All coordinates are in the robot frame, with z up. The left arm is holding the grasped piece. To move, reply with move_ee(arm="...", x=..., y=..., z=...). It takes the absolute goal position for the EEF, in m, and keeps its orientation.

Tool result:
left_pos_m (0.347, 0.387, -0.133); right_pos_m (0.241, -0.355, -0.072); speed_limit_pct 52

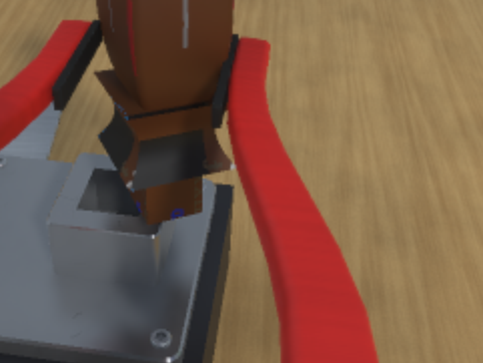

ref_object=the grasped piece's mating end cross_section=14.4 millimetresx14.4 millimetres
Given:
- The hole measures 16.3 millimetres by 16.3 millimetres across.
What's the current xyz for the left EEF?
(0.347, 0.387, -0.133)
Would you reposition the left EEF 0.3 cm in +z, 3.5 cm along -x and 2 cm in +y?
move_ee(arm="left", x=0.312, y=0.407, z=-0.130)
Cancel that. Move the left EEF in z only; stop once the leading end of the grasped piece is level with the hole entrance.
move_ee(arm="left", x=0.347, y=0.387, z=-0.135)
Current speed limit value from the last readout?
52%
